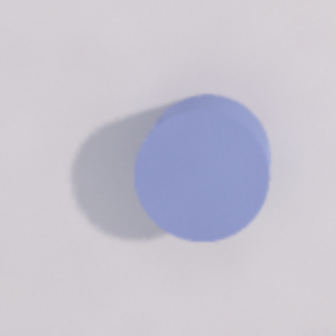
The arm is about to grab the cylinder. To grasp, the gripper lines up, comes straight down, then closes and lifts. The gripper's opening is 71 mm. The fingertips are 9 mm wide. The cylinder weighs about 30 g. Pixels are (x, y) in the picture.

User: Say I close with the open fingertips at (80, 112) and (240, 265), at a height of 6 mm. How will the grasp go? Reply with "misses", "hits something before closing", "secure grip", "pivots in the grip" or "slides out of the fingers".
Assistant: slides out of the fingers
